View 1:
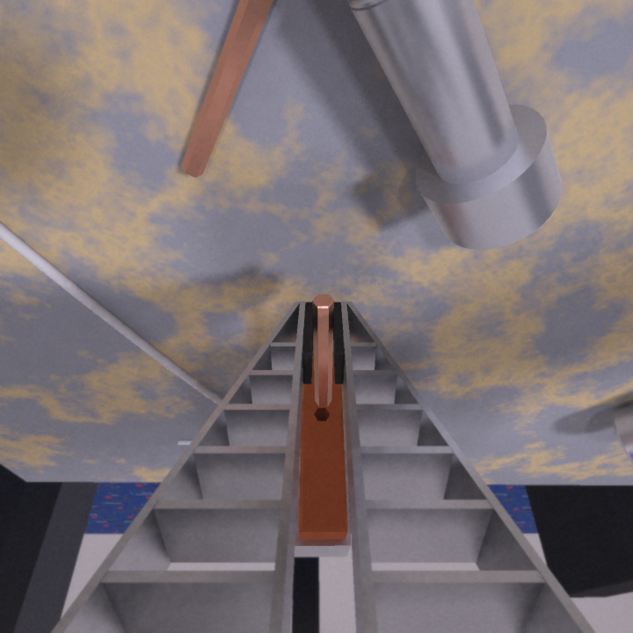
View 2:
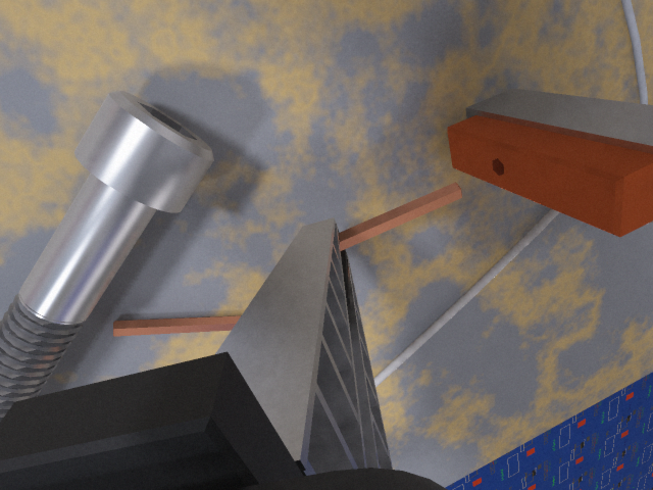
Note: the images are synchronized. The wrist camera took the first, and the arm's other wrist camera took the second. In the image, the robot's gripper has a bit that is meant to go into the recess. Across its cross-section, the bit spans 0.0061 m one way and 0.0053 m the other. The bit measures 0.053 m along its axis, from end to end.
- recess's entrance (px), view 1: (321, 414)
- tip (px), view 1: (323, 401)
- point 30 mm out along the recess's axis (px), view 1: (324, 376)
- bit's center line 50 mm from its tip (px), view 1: (323, 308)
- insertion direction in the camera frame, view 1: [-0.03, 0.60, 0.80]
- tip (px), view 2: (457, 190)
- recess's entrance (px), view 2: (498, 167)
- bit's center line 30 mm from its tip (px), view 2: (370, 228)
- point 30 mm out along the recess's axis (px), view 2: (417, 202)
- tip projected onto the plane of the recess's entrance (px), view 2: (504, 169)
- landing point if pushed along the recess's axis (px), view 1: (321, 421)
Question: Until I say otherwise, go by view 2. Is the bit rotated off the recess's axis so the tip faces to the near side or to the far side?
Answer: near side
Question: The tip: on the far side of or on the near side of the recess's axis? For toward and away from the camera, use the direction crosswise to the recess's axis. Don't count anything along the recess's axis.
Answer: near side
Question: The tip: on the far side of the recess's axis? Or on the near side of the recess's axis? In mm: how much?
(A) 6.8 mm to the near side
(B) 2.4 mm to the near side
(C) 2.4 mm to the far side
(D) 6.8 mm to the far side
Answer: B
